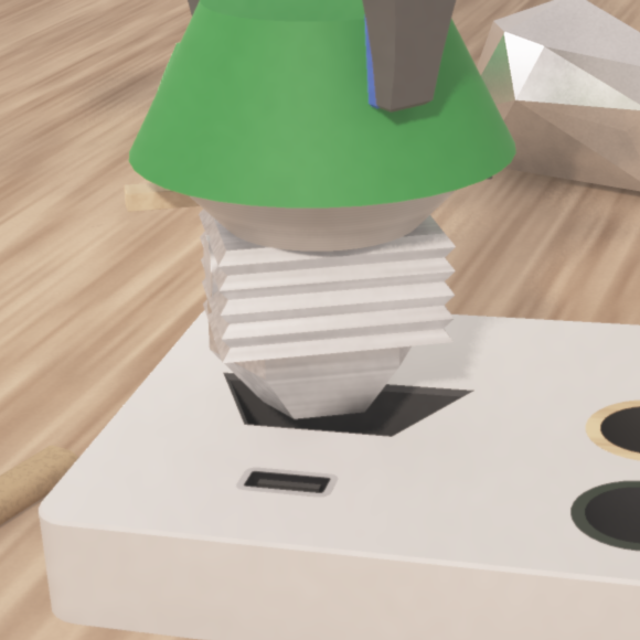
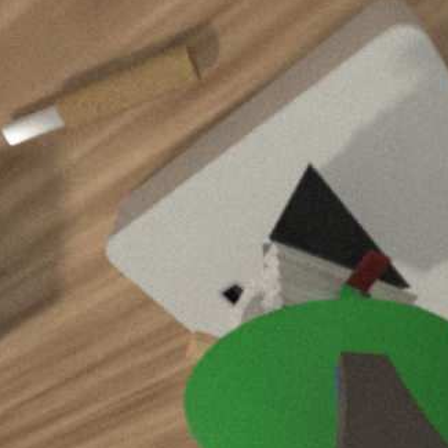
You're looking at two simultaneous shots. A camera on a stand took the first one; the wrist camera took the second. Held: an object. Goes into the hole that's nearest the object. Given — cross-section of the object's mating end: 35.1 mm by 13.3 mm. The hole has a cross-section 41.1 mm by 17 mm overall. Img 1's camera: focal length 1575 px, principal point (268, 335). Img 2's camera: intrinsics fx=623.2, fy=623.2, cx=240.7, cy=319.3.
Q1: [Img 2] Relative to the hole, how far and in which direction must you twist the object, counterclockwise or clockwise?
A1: Twist it 26.0° clockwise.
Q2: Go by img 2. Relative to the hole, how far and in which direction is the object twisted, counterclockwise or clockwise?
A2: It's twisted 26.0° counterclockwise.
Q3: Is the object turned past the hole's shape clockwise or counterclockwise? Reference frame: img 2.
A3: counterclockwise
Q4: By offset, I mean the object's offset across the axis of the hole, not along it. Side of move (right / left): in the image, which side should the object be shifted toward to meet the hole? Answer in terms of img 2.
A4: Right
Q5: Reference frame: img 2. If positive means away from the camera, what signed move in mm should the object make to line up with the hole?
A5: -2.5 mm
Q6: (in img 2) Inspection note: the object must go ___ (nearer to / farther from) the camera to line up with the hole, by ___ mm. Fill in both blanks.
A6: Nearer to, 2.5 mm
